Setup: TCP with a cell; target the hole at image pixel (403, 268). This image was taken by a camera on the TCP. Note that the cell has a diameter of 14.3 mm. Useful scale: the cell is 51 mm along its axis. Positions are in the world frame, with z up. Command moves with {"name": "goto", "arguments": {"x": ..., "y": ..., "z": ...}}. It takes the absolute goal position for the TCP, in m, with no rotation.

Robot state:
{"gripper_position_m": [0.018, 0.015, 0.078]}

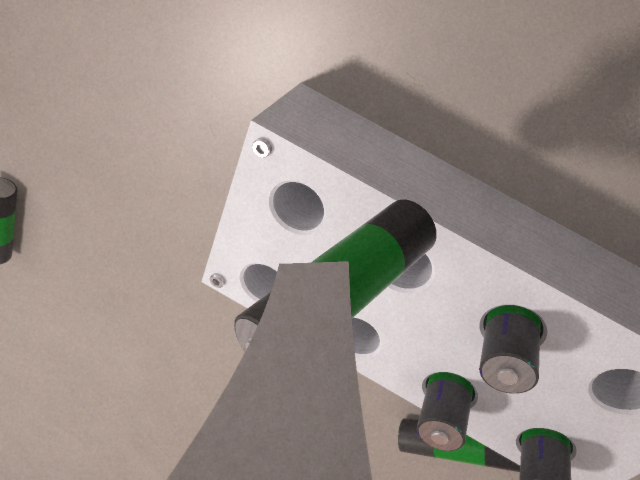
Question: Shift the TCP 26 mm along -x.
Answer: {"name": "goto", "arguments": {"x": -0.008, "y": 0.015, "z": 0.078}}
